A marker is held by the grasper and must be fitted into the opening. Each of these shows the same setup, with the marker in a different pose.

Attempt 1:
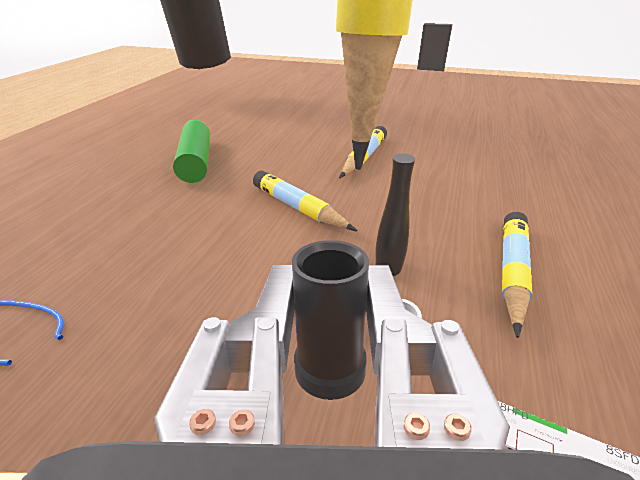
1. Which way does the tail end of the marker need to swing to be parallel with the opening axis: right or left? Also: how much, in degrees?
left, 3 degrees
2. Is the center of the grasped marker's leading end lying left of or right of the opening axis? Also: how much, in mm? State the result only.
right, 8 mm
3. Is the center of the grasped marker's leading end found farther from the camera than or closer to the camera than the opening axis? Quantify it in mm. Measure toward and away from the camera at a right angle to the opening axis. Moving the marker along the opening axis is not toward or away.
farther, 4 mm
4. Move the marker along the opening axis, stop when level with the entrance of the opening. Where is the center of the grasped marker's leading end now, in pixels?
(354, 254)

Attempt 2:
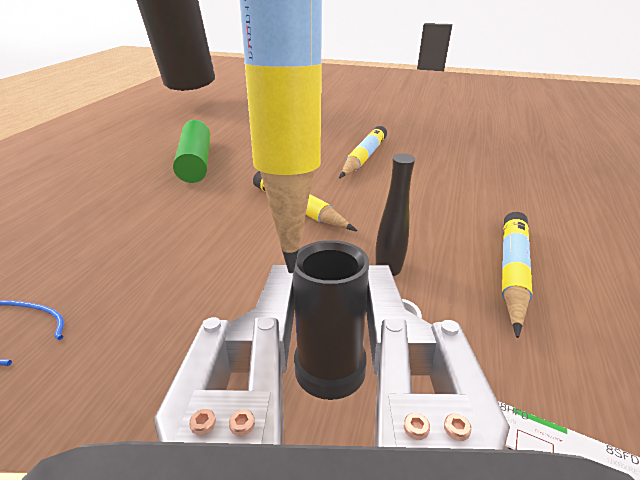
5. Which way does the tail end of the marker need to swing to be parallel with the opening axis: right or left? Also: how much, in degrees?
left, 1 degree
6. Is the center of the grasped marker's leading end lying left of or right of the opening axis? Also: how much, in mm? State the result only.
left, 12 mm
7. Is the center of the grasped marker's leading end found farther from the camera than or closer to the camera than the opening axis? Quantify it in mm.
closer, 7 mm
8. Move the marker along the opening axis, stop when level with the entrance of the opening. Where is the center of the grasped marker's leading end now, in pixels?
(291, 273)

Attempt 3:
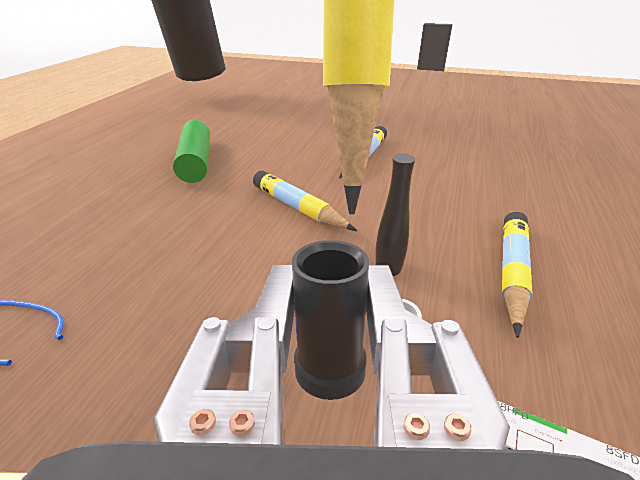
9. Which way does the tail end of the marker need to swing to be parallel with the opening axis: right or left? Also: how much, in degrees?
0 degrees
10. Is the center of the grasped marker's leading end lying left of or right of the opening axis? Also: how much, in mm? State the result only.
right, 6 mm
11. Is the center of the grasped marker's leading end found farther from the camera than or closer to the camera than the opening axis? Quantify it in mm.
closer, 3 mm
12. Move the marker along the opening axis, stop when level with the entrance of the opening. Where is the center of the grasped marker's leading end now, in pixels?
(350, 264)

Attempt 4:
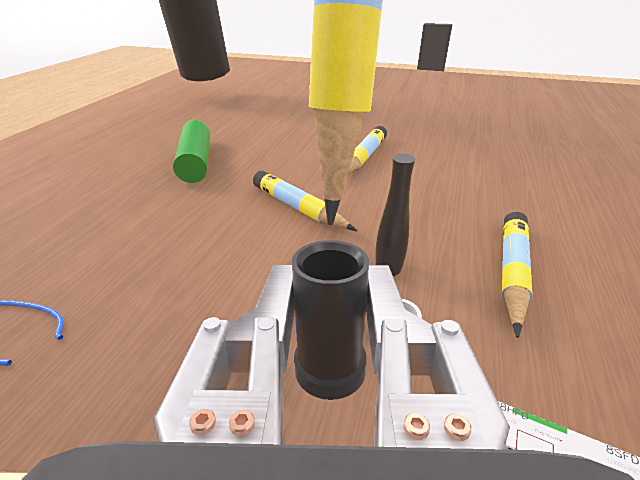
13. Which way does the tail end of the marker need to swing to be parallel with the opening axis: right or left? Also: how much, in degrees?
left, 4 degrees
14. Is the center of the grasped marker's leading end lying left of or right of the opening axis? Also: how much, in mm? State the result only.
0 mm
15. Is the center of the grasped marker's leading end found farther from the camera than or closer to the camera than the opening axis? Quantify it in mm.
farther, 3 mm
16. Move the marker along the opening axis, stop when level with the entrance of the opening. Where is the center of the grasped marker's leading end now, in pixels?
(330, 255)
